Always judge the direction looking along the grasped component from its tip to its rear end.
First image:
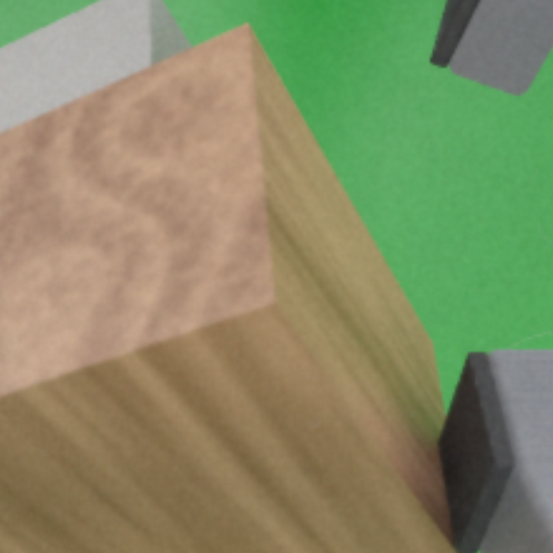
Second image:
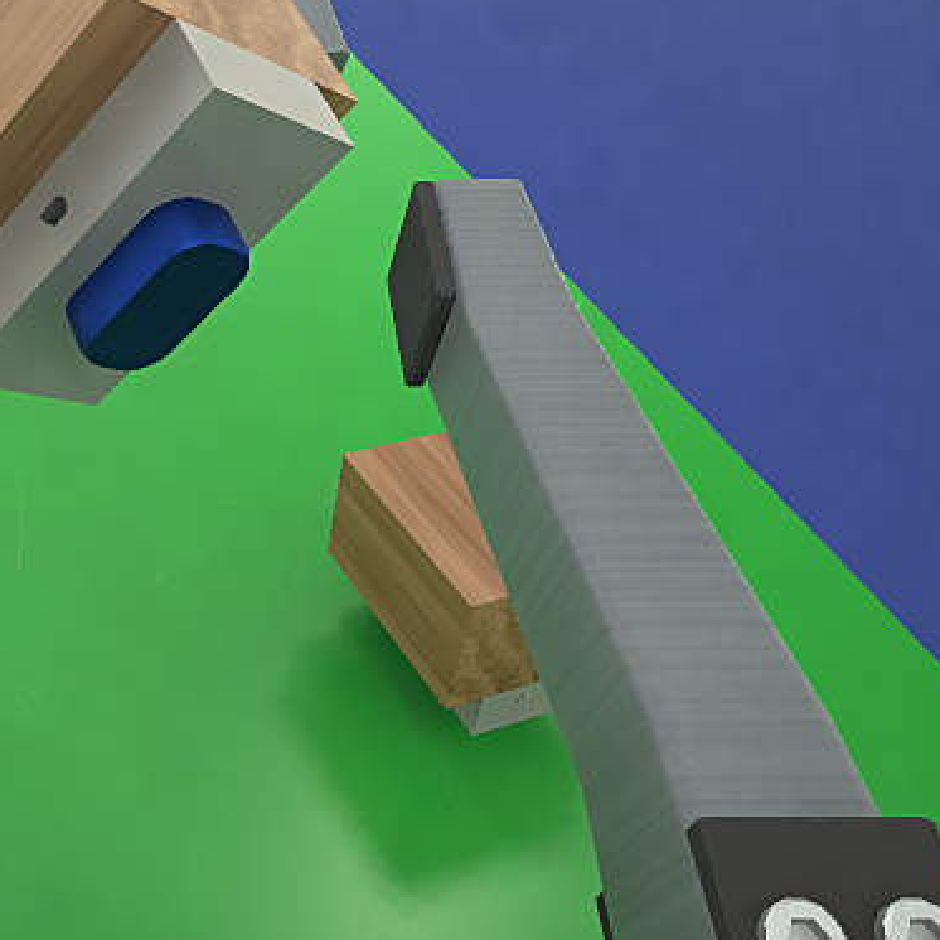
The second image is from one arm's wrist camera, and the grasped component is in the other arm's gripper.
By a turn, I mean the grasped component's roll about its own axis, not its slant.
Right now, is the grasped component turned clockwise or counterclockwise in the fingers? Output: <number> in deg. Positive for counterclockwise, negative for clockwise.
-30

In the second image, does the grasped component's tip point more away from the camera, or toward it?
Toward

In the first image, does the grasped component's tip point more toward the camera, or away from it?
Away
